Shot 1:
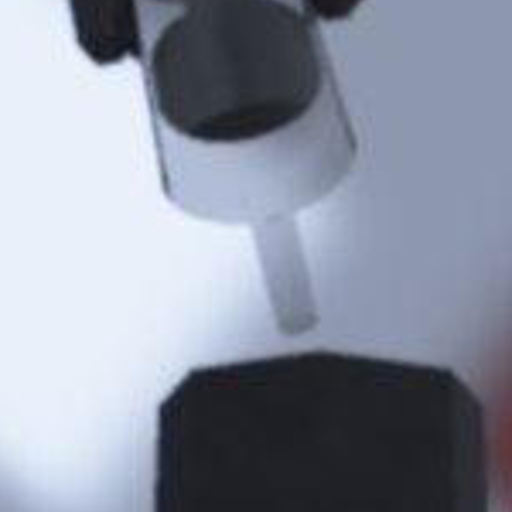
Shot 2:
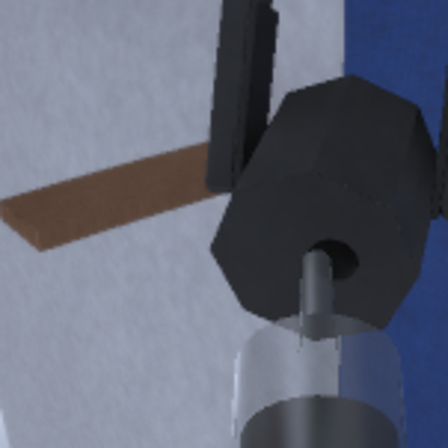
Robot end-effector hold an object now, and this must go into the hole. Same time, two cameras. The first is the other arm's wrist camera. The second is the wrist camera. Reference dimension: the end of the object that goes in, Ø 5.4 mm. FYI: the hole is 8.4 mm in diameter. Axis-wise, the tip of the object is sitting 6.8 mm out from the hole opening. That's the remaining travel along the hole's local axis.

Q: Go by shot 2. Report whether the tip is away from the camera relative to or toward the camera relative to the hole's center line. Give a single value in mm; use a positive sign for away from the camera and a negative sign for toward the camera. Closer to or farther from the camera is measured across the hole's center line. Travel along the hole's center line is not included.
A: -4

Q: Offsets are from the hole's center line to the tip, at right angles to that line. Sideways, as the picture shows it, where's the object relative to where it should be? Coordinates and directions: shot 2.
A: Too far left

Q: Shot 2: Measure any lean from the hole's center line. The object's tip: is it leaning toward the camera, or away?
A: toward

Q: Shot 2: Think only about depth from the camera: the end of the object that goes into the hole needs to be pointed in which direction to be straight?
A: Away from the camera

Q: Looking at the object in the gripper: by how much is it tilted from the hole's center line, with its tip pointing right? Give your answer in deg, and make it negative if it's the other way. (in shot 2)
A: -14

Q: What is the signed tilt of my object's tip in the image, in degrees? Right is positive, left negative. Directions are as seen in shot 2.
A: -14°
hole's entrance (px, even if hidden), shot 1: (287, 402)
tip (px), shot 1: (298, 325)
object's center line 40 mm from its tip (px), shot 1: (230, 49)
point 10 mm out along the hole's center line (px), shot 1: (288, 313)
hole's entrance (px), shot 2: (333, 260)
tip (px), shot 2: (316, 260)
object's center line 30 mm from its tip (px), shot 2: (318, 423)
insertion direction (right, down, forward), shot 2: [0.21, -0.68, 0.70]
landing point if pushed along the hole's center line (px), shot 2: (326, 234)
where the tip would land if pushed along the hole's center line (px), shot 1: (297, 388)

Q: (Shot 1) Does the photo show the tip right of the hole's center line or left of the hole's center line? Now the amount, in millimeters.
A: right, 1 mm

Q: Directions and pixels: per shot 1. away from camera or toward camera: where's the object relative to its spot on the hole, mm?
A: toward camera, 5 mm

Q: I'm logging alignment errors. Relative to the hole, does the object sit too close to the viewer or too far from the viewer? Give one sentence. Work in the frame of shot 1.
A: It sits too close to the viewer.
